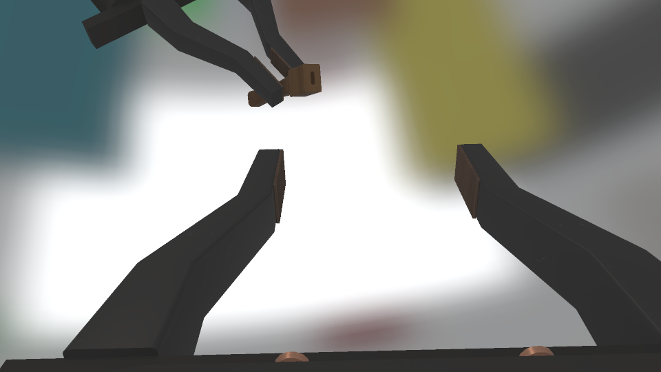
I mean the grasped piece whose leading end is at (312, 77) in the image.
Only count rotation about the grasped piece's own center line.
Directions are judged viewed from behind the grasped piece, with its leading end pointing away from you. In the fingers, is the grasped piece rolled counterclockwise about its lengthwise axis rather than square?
yes

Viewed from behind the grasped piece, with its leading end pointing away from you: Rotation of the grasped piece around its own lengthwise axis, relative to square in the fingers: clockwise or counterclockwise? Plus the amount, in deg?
counterclockwise, 28°
